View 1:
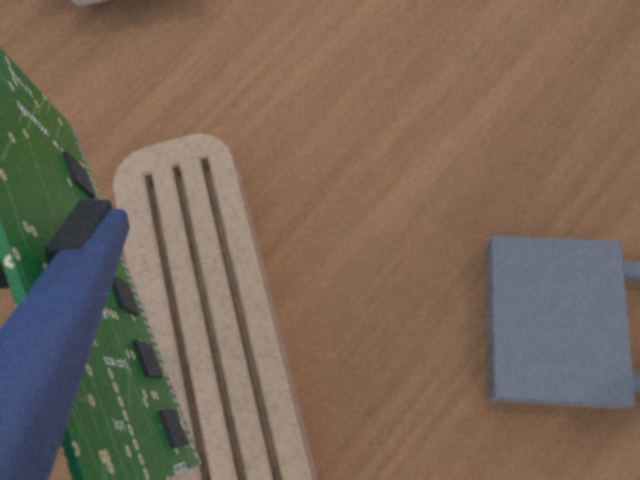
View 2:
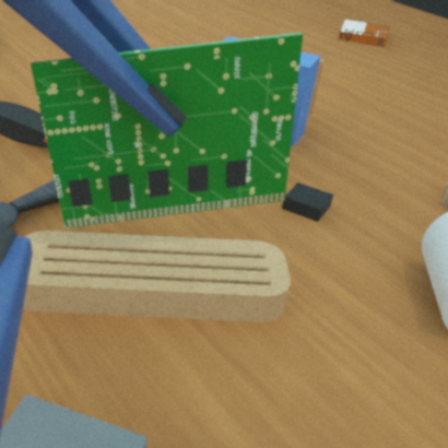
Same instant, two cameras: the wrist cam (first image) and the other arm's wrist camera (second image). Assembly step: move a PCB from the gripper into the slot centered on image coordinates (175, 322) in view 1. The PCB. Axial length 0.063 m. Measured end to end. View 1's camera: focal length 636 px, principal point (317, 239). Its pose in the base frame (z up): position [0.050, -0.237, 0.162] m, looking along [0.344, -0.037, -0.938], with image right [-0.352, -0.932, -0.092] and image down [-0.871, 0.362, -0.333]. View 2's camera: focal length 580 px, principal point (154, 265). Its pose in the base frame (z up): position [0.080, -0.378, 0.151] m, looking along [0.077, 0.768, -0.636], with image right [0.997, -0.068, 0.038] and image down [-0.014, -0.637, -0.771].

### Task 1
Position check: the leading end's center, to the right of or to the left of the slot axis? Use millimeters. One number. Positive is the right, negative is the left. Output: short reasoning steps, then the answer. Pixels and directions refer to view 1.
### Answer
Leading end at (131, 286), slot at (175, 322)
Gap along the axis ≈ 14.6 mm
Pushed straight in, it lands at (152, 302)
Its miss has a component of 24.4 px to the left
Scale that way ≈ 3.98 px/mm
Offset = 24.4 / 3.98 = 6.1 mm
Answer: -6.1
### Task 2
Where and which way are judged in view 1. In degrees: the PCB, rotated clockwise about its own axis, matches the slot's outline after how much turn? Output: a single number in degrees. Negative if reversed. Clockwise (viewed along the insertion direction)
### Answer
9
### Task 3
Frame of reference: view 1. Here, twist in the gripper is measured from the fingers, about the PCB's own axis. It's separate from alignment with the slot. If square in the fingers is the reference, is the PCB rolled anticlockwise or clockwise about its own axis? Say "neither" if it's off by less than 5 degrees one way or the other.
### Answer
Anticlockwise
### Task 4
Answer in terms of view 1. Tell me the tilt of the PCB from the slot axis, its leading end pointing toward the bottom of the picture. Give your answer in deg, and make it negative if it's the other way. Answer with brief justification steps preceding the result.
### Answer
Leading end at (131, 286)
50 mm back along its center line: (30, 224)
If it were straight, that would be at (10, 200)
The difference has a component of 25.4 px toward the bottom of the picture
At about 6.25 px/mm, that's 25.4 / 6.25 = 4.1 mm
Its tail end leans asin(4.1 / 50) = 5° that way, so its leading end points toward the top of the picture
Answer: -5
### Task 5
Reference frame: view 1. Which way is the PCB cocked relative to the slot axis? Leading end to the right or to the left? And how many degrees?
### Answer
4 degrees left
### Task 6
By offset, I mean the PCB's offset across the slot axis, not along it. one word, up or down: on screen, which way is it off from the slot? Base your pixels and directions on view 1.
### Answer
up
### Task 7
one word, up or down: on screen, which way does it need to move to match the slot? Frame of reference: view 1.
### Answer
down
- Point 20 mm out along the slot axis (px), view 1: (147, 302)
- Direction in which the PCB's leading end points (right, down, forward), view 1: [0.02, 0.26, 0.97]
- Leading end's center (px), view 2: (175, 213)
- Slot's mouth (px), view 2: (156, 250)
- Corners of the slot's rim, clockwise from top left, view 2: (52, 244), (260, 254), (261, 257), (51, 247)
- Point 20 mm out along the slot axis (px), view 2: (158, 207)
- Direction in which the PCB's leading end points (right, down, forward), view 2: [0.06, 0.74, 0.67]
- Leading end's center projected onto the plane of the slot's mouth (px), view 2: (173, 244)
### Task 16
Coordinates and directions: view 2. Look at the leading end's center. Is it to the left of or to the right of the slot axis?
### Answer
Right
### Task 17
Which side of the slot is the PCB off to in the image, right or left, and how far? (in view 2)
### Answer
Right, 6.5 mm
